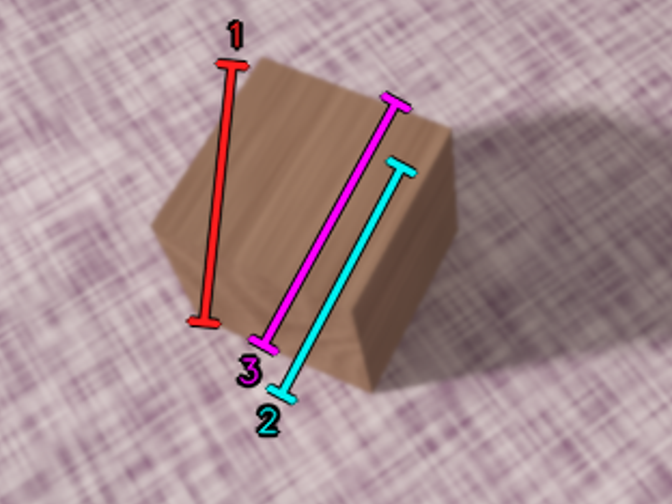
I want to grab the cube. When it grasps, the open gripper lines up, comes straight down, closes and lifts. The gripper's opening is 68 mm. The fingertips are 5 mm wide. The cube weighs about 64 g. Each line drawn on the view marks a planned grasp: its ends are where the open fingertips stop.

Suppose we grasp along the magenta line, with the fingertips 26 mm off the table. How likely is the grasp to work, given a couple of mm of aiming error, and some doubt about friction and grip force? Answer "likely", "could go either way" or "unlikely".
likely
